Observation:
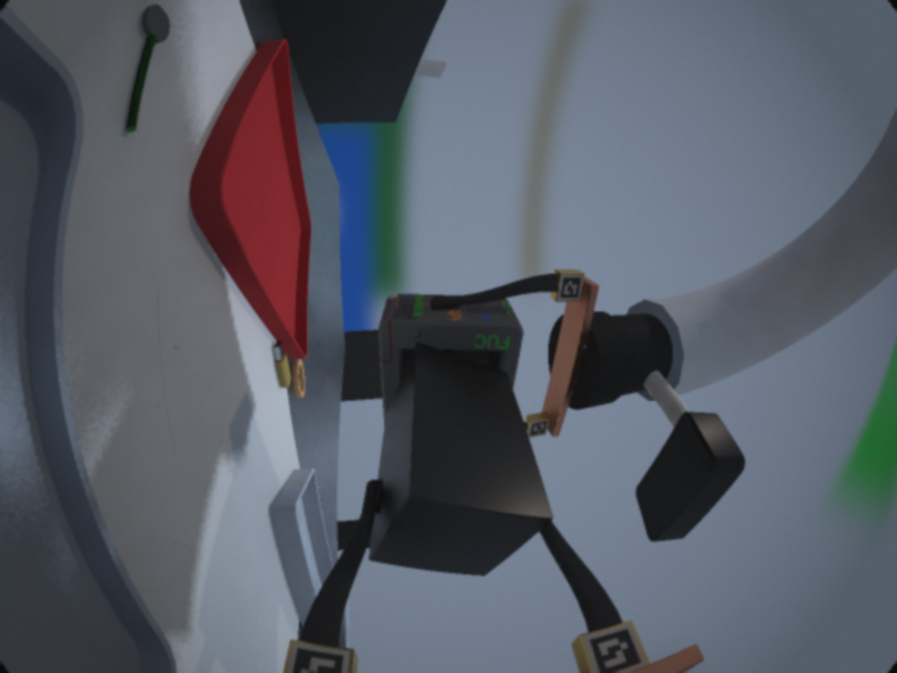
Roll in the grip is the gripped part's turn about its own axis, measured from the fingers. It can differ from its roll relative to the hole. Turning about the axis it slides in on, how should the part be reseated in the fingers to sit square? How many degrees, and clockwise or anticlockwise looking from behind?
20 degrees anticlockwise
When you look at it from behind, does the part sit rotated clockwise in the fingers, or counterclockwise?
clockwise
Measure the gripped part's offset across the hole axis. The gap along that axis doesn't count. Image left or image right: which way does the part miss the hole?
Image left
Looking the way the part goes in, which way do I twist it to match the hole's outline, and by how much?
Counterclockwise, 20°
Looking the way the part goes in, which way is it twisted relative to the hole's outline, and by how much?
Clockwise, 20°
